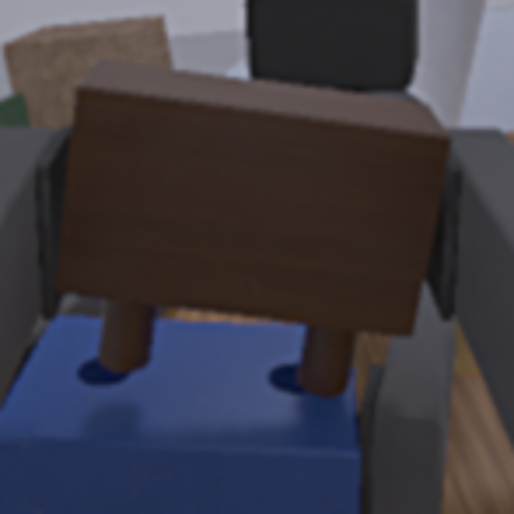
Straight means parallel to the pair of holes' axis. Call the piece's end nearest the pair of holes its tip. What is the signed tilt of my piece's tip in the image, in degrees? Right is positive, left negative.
-8°
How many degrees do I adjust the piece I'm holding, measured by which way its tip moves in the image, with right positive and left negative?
8°
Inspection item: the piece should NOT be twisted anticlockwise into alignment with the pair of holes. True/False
True
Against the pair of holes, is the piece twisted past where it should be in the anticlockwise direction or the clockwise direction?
anticlockwise
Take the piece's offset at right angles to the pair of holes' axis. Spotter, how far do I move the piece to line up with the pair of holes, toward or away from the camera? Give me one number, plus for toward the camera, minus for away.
-5.2 mm
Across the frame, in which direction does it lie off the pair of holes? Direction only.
right
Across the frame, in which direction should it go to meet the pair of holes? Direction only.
left
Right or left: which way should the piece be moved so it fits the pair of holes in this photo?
left
